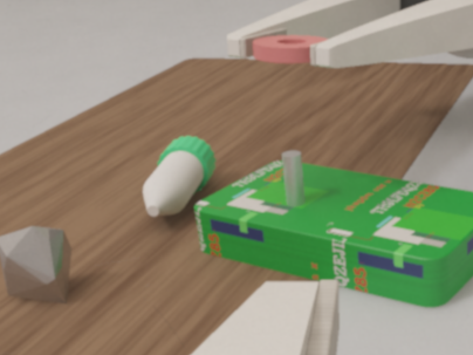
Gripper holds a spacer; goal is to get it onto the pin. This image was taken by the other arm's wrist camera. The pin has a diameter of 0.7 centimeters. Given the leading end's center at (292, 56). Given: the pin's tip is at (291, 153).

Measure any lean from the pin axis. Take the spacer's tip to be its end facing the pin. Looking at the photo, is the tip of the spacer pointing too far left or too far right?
It's pointing too far left.

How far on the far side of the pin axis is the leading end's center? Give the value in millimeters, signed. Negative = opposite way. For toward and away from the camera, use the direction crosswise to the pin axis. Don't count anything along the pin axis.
-4.4

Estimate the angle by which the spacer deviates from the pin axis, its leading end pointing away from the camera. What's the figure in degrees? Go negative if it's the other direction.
-3

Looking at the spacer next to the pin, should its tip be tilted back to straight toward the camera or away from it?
Its tip should be tilted back away from the camera.

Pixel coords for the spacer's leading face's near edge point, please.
(293, 63)

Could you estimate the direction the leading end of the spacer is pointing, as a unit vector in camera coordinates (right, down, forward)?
[0.00, 0.93, 0.37]

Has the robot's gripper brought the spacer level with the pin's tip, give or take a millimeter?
No

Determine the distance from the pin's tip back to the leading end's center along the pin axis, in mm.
36.7 mm

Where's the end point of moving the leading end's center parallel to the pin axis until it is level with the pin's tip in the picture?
(301, 157)

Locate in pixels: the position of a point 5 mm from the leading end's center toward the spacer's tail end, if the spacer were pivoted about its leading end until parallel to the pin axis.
(290, 42)
